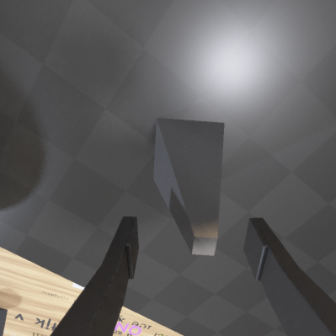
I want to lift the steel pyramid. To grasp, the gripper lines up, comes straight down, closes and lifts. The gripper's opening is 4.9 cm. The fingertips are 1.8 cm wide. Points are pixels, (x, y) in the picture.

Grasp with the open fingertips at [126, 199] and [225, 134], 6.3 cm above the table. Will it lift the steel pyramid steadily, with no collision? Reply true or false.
false
